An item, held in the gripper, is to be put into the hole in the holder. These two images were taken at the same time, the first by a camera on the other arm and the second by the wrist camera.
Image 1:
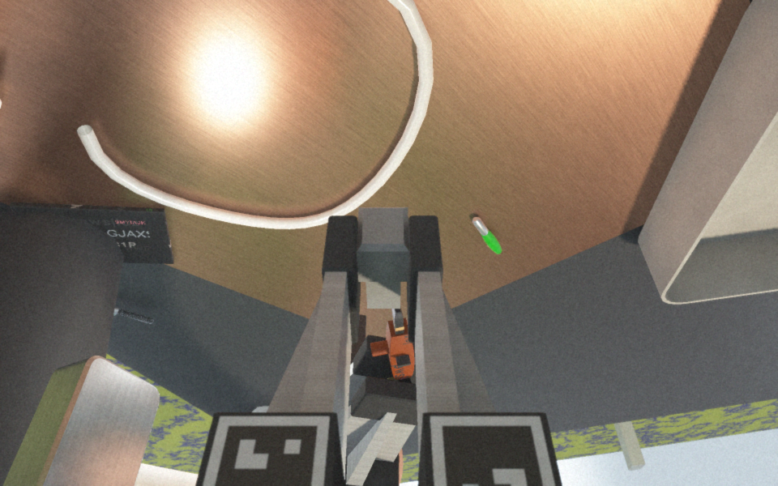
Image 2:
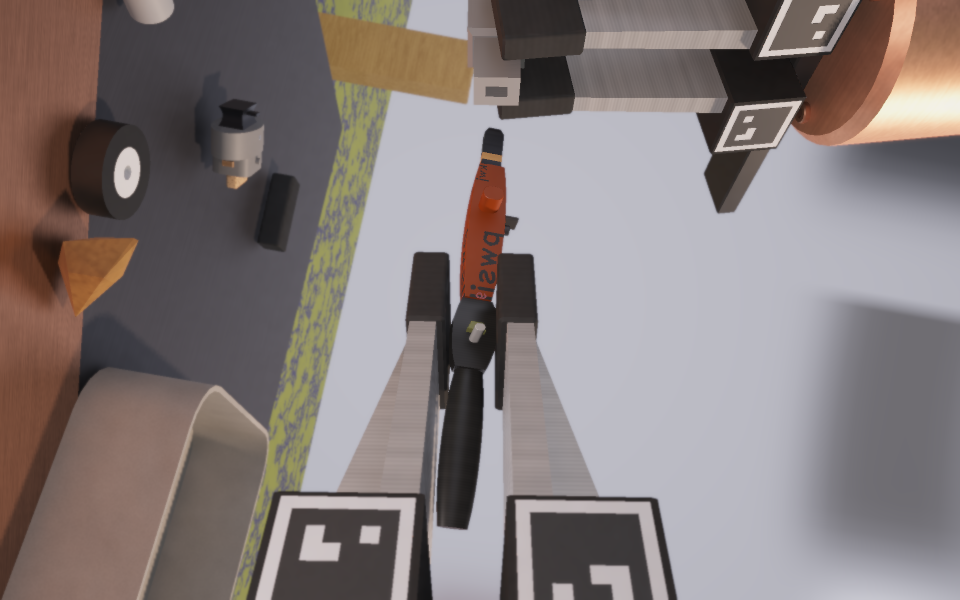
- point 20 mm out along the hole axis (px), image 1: (384, 335)
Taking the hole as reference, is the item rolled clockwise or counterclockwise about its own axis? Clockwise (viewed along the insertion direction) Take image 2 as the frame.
clockwise
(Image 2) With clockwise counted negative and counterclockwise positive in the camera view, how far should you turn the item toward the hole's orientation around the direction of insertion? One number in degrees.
+11°
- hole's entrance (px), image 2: (496, 91)
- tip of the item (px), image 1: (397, 308)
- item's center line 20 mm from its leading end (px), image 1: (399, 343)
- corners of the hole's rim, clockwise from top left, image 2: (485, 86), (507, 86), (507, 96), (485, 96)
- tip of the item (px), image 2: (494, 130)
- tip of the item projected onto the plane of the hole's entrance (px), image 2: (494, 103)
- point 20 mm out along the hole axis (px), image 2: (496, 168)
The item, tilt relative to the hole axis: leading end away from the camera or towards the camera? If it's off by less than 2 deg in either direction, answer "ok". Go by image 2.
towards
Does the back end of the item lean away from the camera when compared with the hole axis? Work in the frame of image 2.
yes
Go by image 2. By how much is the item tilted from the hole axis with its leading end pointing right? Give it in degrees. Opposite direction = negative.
5
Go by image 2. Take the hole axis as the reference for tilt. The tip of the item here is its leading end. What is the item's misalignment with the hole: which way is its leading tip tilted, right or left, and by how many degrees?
Right, 5 degrees
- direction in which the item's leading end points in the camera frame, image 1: [-0.05, -0.59, -0.81]
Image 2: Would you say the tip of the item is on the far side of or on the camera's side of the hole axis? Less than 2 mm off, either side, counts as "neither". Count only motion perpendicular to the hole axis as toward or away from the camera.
far side
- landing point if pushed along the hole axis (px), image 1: (397, 290)
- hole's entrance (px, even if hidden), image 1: (383, 292)
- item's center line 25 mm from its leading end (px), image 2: (483, 235)
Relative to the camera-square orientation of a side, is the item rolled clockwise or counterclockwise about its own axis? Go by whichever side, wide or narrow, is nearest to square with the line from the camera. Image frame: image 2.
clockwise
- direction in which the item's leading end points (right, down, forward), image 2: [0.09, -0.90, 0.43]
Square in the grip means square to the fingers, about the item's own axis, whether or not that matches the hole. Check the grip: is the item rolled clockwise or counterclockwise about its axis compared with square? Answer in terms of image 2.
clockwise
